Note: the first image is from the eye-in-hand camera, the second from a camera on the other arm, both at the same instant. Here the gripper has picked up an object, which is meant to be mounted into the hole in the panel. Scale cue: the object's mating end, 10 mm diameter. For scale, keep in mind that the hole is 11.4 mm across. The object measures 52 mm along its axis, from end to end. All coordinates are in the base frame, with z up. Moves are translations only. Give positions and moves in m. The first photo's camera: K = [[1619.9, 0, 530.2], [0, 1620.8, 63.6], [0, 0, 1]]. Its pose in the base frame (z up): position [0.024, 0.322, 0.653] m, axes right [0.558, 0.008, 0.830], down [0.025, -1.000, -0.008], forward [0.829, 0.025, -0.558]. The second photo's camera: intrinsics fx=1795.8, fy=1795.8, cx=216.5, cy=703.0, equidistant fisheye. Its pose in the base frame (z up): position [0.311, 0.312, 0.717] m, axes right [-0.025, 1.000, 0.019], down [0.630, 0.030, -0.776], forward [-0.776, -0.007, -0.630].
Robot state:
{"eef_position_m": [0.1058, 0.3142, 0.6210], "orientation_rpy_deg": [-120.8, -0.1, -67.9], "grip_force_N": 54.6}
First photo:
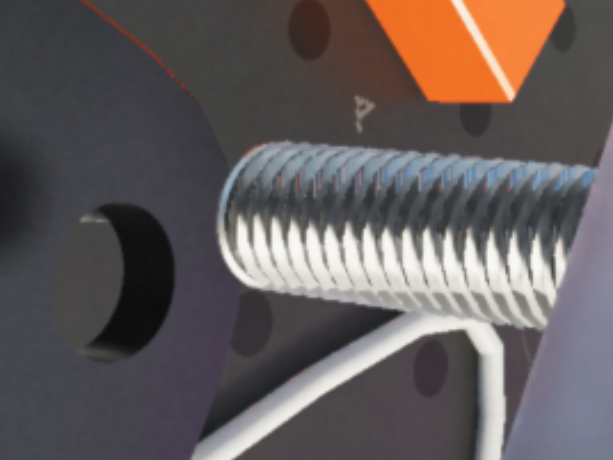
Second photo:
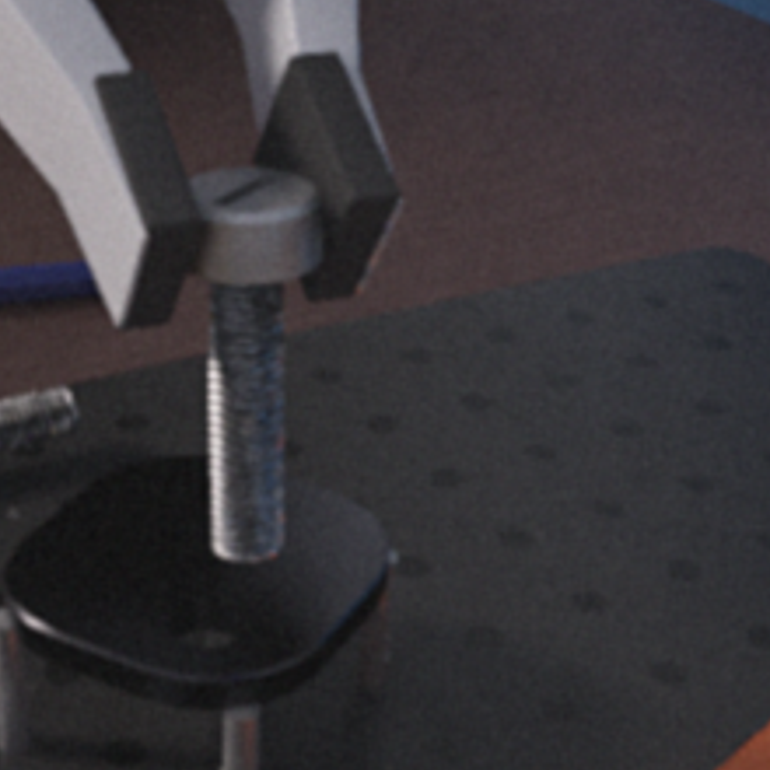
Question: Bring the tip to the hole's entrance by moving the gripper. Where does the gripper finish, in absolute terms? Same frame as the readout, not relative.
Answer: [0.1053, 0.3088, 0.6070]

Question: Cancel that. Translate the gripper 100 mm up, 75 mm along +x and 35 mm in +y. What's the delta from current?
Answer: [0.0750, 0.0350, 0.1000]
